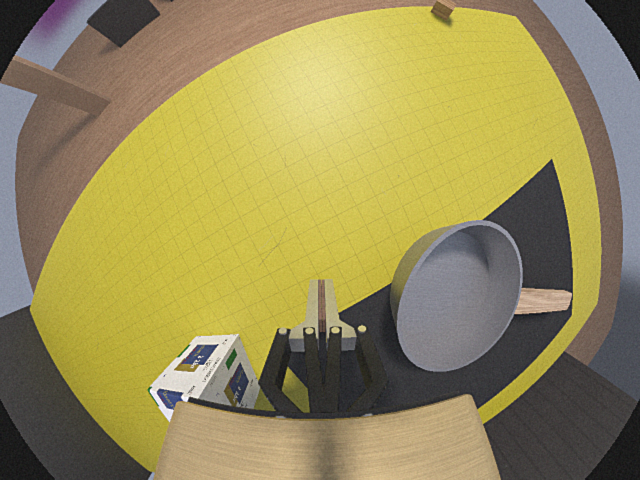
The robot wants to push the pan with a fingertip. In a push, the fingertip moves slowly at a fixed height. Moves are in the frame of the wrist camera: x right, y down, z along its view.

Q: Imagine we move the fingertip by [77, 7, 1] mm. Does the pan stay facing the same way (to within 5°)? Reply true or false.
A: true
